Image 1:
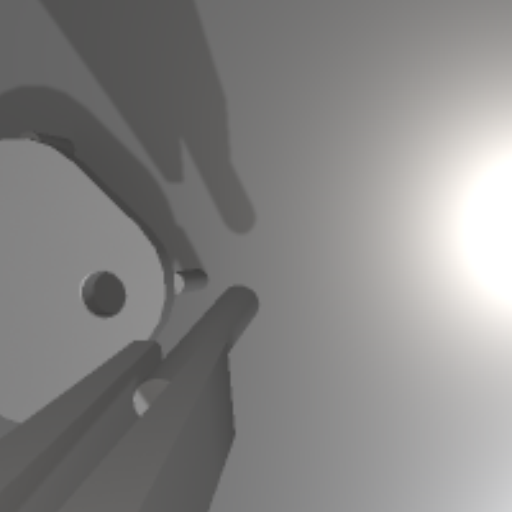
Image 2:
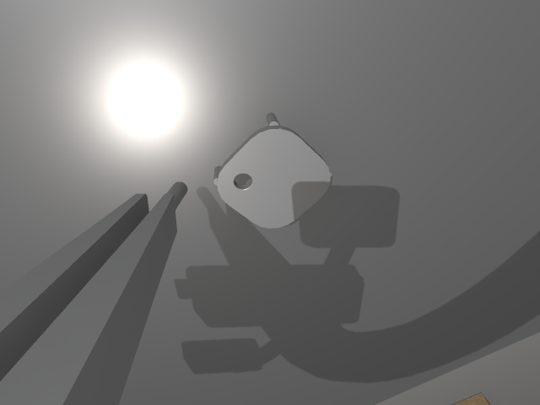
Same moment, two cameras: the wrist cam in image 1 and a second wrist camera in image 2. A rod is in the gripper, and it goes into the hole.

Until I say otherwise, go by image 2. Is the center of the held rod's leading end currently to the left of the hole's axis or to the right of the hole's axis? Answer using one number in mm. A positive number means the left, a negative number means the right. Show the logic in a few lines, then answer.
Leading end at [180, 188], hole at [243, 181]
Gap along the axis ≈ 6.1 mm
Pushed straight in, it lands at [181, 182]
Its miss has a component of 61.6 px to the left
Scale that way ≈ 1.9 px/mm
Offset = 61.6 / 1.9 = 32.4 mm
Answer: 32.4

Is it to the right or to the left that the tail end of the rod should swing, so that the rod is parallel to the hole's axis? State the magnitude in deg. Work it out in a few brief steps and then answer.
Leading end at [180, 188]
10 mm back along its center line: [175, 195]
If it were straight, that would be at [177, 199]
The difference has a component of 2.6 px to the left
At about 2.12 px/mm, that's 2.6 / 2.12 = 1.2 mm
Its tail end leans asin(1.2 / 10) = 7° that way, so its leading end points to the right
Answer: right, 7°

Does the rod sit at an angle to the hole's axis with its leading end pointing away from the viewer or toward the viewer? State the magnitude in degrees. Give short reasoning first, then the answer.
Leading end at [180, 188]
10 mm back along its center line: [175, 195]
If it were straight, that would be at [177, 199]
The difference has a component of 3.4 px toward the viewer
At about 1.73 px/mm, that's 3.4 / 1.73 = 2.0 mm
Its tail end leans asin(2.0 / 10) = 12° that way, so its leading end points away from the viewer
Answer: away, 12°
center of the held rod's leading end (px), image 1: [240, 303]
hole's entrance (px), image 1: [102, 294]
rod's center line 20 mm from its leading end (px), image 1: [213, 336]
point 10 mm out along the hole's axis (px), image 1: [77, 298]
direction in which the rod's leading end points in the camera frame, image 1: [-0.01, -0.34, 0.94]
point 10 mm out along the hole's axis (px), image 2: [243, 191]
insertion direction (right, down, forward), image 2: [-0.10, -0.53, 0.84]
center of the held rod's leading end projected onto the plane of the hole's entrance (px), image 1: [250, 300]
